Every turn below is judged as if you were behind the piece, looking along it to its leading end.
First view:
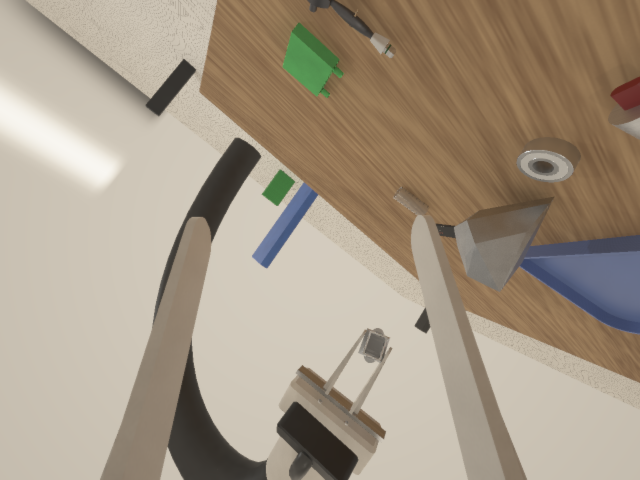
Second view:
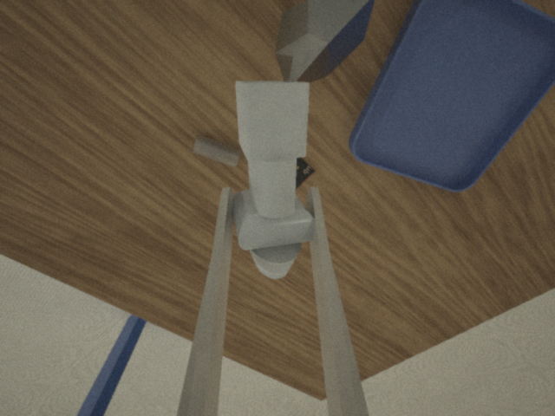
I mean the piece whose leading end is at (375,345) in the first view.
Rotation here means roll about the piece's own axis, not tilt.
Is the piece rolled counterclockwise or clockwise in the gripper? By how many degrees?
12 degrees clockwise
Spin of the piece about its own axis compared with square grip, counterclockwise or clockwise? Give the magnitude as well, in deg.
12 degrees clockwise
